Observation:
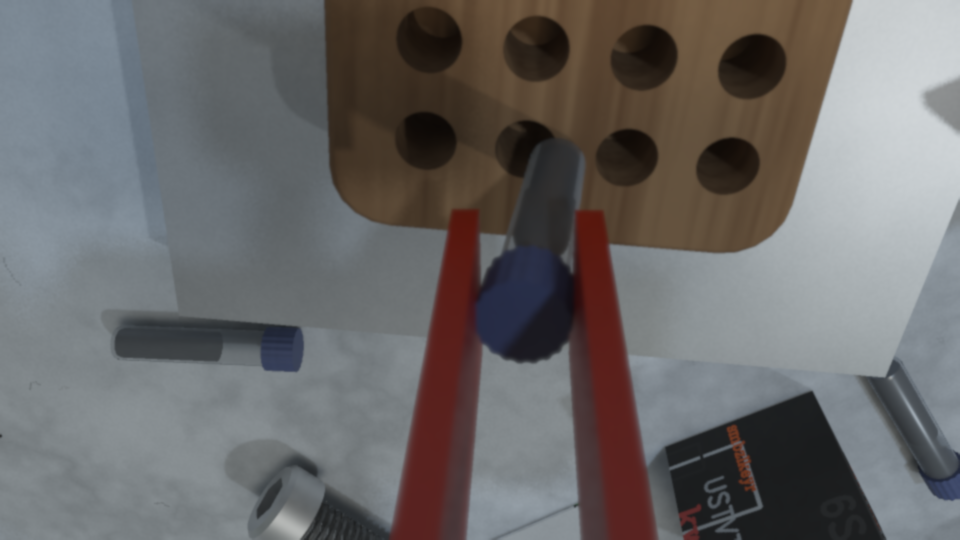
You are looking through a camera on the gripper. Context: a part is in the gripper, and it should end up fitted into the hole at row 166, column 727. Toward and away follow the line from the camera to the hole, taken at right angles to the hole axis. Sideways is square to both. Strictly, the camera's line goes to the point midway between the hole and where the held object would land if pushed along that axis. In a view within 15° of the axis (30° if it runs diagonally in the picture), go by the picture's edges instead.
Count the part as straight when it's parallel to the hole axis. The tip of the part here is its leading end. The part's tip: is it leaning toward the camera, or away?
away
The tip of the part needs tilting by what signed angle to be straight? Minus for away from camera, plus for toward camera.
+2.9°
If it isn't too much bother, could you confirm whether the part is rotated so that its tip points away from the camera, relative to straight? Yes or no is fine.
Yes
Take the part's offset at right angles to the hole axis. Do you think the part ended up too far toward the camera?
Yes
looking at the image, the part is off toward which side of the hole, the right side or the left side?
the left side
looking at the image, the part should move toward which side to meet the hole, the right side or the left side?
the right side
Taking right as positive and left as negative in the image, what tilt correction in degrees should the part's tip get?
-5.8°
